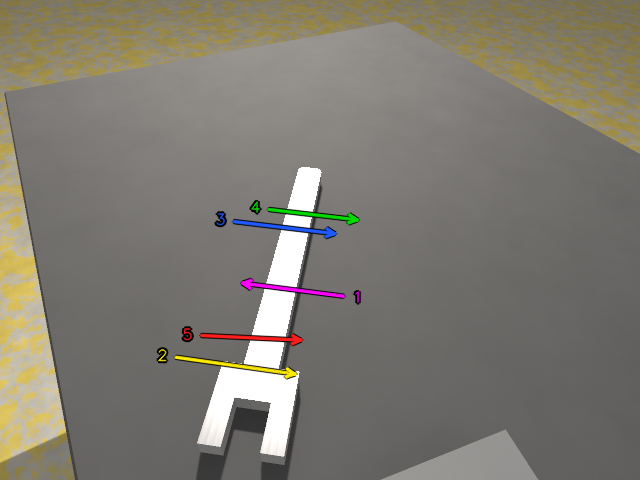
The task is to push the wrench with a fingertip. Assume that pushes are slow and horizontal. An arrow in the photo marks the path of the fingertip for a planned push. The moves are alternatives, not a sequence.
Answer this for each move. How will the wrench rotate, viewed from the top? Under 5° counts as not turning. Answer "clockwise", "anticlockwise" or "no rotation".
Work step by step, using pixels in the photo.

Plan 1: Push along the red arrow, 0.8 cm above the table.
Center of mass: (282, 287)
Path: (201, 335) to (300, 340)
Looking along the push, its line passes 4.8 cm right of the center of mass.
Pushing on the right turns it counterclockwise.
Answer: anticlockwise

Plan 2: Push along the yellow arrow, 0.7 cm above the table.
Center of mass: (282, 287)
Path: (176, 357) to (294, 374)
Looking along the push, its line passes 7.2 cm right of the center of mass.
Pushing on the right turns it counterclockwise.
Answer: anticlockwise
